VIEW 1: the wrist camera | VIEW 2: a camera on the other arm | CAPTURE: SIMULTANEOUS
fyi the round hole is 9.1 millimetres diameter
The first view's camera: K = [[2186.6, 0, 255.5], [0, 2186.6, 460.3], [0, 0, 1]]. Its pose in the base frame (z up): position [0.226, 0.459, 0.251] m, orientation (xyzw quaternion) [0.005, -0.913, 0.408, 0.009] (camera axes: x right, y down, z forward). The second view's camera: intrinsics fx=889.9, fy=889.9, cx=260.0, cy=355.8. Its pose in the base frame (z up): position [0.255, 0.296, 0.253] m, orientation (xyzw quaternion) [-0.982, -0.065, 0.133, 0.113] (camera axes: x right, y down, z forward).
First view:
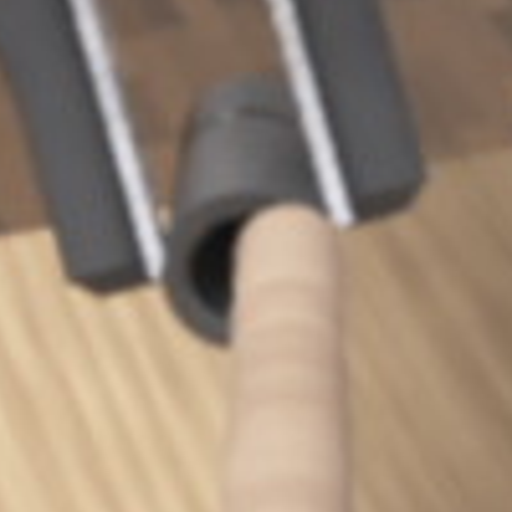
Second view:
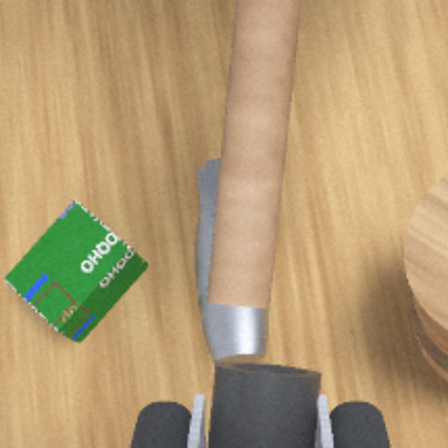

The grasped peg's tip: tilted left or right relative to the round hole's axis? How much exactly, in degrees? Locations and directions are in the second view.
1° left
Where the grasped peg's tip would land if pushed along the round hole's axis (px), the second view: [232, 367]
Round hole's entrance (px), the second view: [268, 368]
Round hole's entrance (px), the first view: [245, 273]
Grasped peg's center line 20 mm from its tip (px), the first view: [288, 357]
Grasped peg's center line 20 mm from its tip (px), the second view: [254, 142]
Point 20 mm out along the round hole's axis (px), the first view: [240, 367]
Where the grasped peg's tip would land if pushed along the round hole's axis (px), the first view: [289, 223]
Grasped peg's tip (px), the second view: [237, 305]
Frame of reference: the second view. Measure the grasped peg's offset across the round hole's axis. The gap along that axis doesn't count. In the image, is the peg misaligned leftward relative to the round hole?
Yes
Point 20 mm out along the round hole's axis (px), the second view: [283, 212]
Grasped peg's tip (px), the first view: [289, 255]
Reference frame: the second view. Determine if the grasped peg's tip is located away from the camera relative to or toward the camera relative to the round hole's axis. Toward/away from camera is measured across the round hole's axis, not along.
Toward
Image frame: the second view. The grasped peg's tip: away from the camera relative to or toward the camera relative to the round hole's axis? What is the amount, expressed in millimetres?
3.2 mm toward
